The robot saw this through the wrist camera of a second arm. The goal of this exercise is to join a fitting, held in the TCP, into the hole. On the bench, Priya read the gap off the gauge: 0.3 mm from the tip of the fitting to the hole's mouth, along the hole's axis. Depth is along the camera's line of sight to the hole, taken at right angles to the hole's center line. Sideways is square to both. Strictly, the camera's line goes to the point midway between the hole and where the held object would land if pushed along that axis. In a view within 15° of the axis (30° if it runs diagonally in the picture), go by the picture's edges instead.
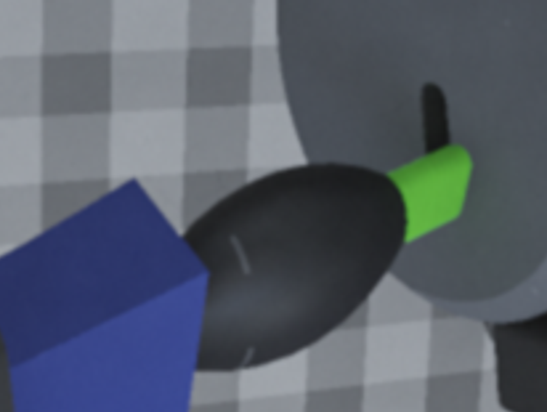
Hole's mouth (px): x=435, y=128
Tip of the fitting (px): x=455, y=180
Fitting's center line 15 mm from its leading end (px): x=233, y=286
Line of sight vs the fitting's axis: 56°
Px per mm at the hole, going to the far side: 10.4
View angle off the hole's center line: 52°
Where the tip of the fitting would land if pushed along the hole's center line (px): x=459, y=178
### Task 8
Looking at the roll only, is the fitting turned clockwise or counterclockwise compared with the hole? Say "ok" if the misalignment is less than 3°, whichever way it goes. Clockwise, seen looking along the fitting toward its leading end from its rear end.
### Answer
Clockwise
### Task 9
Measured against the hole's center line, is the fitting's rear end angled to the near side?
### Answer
No
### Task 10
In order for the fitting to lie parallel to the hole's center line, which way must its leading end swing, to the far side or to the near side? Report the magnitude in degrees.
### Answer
4° to the far side
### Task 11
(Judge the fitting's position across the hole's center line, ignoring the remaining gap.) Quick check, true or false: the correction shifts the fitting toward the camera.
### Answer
False
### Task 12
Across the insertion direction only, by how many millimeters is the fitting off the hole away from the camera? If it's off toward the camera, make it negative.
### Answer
-0.7 mm
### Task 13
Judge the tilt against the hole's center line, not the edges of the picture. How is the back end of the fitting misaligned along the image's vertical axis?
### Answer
Tilted down
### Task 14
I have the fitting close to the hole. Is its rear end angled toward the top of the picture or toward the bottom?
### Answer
Bottom
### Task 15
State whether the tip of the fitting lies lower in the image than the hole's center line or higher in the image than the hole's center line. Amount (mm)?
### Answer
3.2 mm lower
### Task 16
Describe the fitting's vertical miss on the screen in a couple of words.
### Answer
Too far down
